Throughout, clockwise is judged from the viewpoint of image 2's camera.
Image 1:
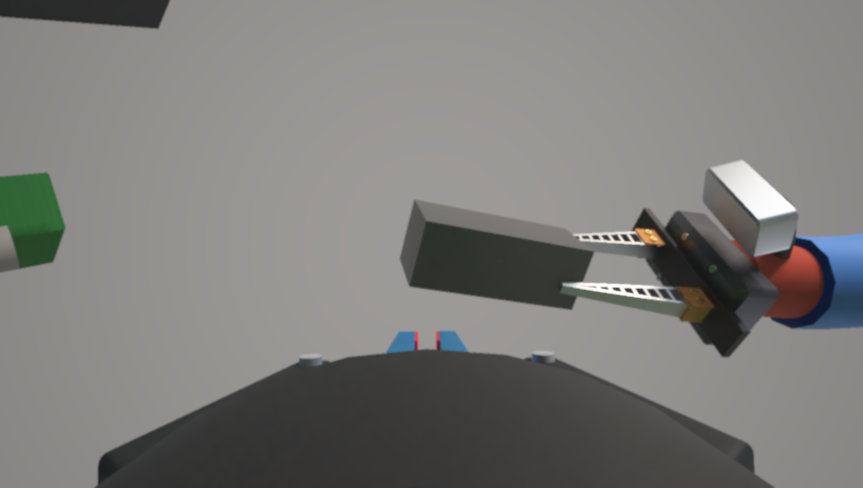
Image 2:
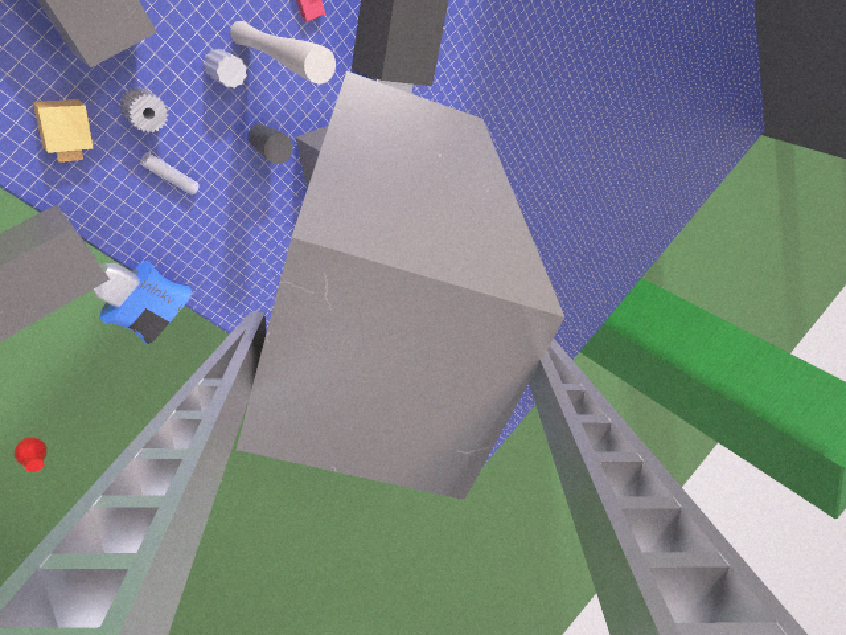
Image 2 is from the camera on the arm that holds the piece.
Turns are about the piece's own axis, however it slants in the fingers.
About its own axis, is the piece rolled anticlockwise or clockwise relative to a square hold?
clockwise
